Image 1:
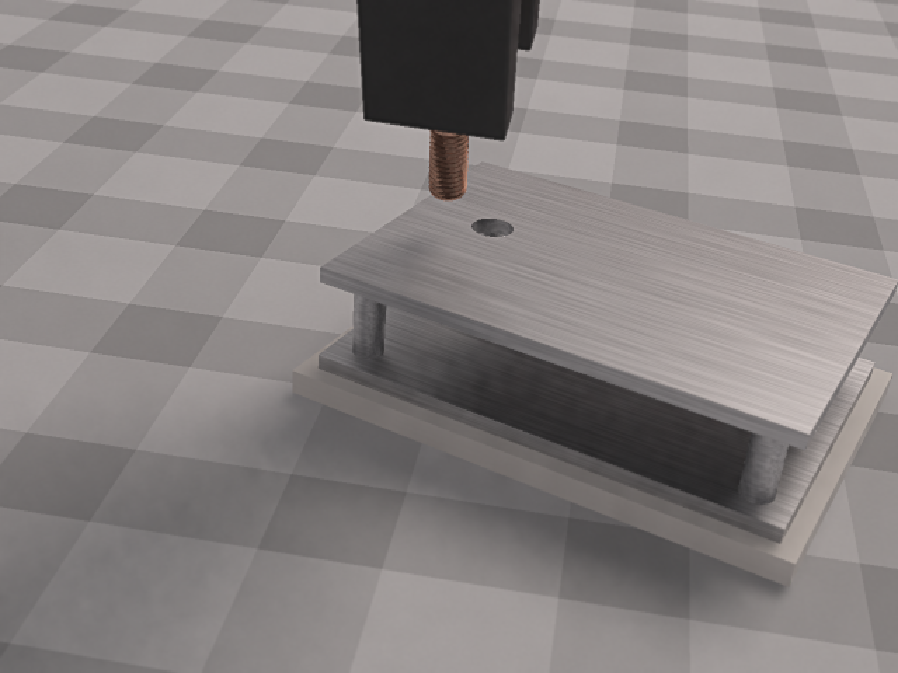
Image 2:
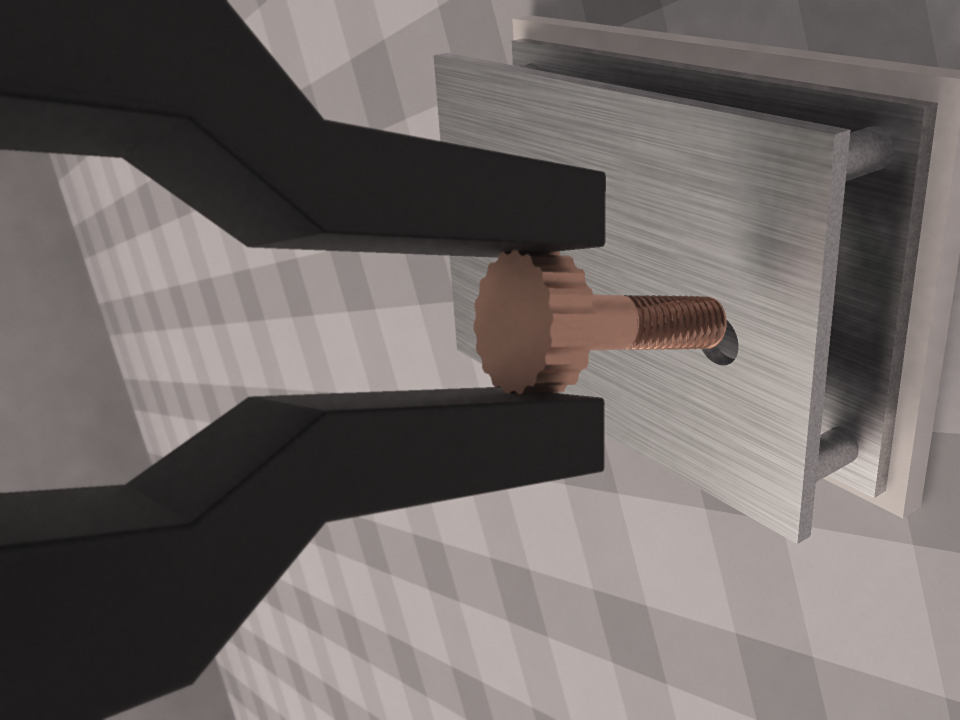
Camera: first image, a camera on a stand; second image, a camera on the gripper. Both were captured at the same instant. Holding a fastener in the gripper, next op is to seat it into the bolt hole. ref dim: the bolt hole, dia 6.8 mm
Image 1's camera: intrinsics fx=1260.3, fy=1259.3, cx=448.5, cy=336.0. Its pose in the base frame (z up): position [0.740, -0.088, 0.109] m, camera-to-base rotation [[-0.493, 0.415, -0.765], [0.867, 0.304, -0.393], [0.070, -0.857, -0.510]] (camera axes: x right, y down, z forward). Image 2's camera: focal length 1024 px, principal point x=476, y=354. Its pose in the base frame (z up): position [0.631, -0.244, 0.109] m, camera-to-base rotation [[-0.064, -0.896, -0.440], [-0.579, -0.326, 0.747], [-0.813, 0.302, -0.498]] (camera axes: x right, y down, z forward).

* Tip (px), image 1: x=447, y=189
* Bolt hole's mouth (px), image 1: x=492, y=227
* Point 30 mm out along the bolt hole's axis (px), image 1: x=510, y=44
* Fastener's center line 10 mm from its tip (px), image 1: x=449, y=138
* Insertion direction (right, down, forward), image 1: [-0.07, 0.86, 0.51]
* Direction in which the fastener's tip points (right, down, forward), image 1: [-0.02, 0.68, 0.73]
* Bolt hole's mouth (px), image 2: x=717, y=339
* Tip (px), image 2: x=709, y=322
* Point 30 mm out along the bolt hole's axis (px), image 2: x=524, y=421
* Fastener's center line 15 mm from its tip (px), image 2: x=603, y=322
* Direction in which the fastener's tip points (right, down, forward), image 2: [0.85, -0.02, 0.52]
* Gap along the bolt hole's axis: 7.4 mm
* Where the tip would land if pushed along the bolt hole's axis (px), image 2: x=753, y=304
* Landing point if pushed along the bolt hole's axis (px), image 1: x=444, y=232
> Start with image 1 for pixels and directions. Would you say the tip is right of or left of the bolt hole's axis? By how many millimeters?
7.5 mm left
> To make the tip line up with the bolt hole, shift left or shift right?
Right
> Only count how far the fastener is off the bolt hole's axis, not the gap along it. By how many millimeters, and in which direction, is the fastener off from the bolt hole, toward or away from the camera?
3.3 mm toward the camera
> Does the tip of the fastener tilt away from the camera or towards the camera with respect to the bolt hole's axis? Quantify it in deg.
17° away
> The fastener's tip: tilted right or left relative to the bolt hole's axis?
Right
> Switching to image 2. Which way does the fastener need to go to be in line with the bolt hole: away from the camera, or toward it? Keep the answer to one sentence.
It needs to go away from the camera.
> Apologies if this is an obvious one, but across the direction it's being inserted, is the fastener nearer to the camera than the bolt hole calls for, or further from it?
nearer
